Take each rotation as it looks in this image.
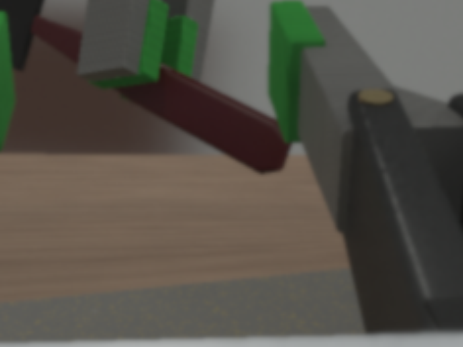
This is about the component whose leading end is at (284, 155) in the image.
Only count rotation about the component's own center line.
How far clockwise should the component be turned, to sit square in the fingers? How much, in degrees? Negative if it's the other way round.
13
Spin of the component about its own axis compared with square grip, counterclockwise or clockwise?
counterclockwise
